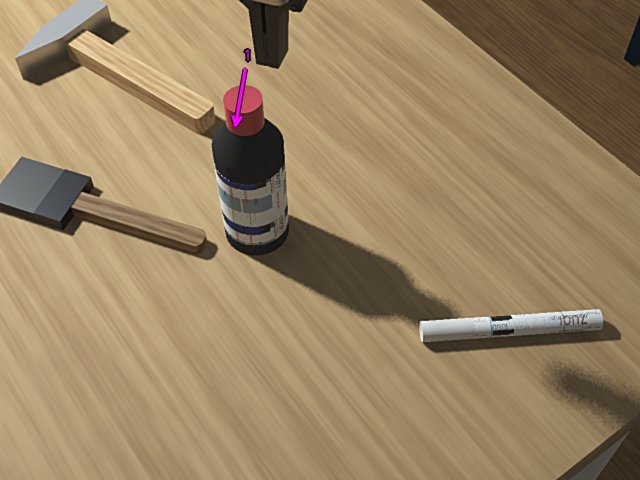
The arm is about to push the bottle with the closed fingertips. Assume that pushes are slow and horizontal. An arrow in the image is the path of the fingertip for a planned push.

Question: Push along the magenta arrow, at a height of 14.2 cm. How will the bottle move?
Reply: It starts to tip over.
